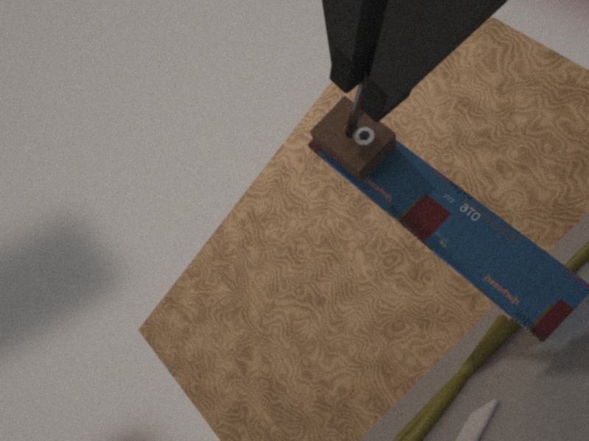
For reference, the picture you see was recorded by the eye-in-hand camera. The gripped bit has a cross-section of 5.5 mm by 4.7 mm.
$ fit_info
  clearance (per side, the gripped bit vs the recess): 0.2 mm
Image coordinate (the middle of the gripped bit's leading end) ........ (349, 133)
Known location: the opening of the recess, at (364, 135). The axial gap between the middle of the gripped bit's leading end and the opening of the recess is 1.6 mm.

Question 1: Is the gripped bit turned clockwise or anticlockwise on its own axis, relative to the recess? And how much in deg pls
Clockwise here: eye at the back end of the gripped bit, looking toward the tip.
Clockwise, 3°
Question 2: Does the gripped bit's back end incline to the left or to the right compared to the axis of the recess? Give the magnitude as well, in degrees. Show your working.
Tip at (349, 133)
30 mm back along its center line: (356, 113)
If it were straight, that would be at (343, 101)
The difference has a component of 11.3 px to the right
At about 2.35 px/mm, that's 11.3 / 2.35 = 4.8 mm
Its back end leans asin(4.8 / 30) = 9° that way, so its tip points to the left
So: Right, 9°
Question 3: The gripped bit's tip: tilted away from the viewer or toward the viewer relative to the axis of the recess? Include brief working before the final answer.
Tip at (349, 133)
30 mm back along its center line: (356, 113)
If it were straight, that would be at (343, 101)
The difference has a component of 13.6 px toward the viewer
At about 2.04 px/mm, that's 13.6 / 2.04 = 6.7 mm
Its back end leans asin(6.7 / 30) = 13° that way, so its tip points away from the viewer
So: Away
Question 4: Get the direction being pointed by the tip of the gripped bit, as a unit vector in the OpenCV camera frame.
[0.05, 0.06, 1.00]
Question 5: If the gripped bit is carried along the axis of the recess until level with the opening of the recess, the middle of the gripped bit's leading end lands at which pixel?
(350, 135)
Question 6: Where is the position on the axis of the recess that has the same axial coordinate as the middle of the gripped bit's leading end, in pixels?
(364, 134)
